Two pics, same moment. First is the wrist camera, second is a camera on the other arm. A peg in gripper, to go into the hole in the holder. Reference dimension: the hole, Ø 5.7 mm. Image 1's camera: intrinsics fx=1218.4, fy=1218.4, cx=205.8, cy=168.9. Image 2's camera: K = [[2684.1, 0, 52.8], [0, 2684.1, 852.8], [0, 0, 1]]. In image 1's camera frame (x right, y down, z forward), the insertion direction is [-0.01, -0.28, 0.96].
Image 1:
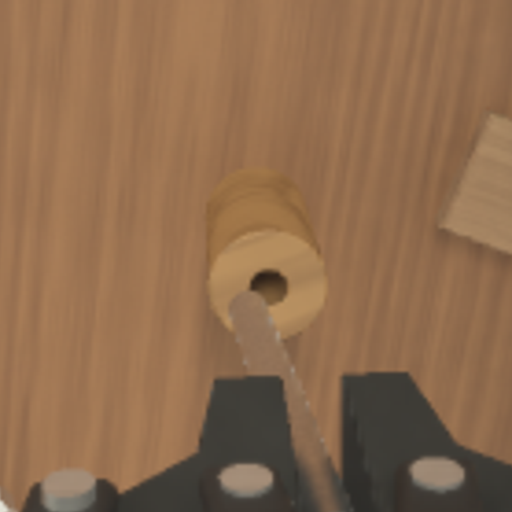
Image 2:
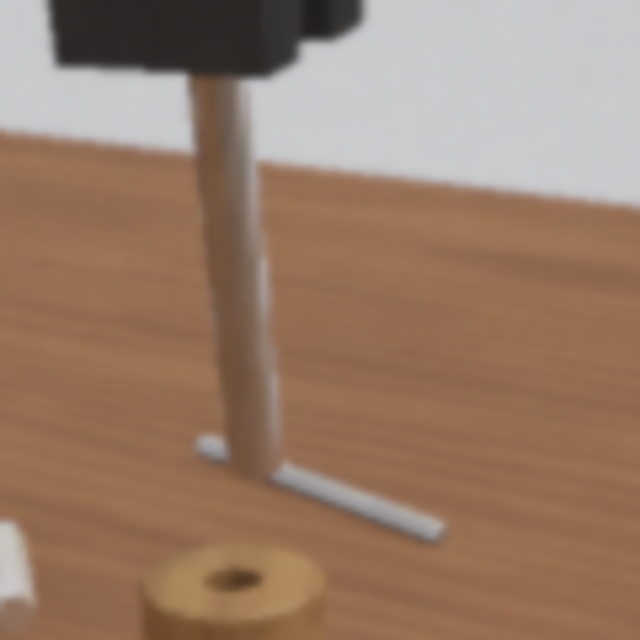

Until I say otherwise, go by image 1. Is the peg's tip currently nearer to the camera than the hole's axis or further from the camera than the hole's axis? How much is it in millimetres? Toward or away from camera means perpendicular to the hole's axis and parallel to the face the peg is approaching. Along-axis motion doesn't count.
2 mm nearer
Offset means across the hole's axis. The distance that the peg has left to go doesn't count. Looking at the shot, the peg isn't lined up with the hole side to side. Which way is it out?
Left
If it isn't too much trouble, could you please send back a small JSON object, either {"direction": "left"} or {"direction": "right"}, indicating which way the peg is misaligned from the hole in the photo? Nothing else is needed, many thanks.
{"direction": "left"}
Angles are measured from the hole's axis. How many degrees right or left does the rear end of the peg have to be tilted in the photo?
6° left.
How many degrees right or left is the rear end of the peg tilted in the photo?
6° right.
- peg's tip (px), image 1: [247, 308]
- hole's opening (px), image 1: [268, 288]
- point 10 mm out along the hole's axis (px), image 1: [273, 315]
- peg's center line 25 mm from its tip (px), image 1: [279, 392]
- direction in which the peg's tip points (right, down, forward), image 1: [-0.12, -0.30, 0.95]
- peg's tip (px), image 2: [256, 466]
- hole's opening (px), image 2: [231, 578]
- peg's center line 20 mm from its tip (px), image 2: [236, 268]
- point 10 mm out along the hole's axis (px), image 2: [228, 481]
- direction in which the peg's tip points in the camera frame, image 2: [0.13, 0.82, 0.55]
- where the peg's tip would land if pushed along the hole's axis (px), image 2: [258, 566]
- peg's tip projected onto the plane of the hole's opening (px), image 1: [243, 281]
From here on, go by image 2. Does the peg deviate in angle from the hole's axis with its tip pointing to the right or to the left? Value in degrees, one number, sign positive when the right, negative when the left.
+4
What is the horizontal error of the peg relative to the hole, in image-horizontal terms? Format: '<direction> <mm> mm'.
right 3 mm
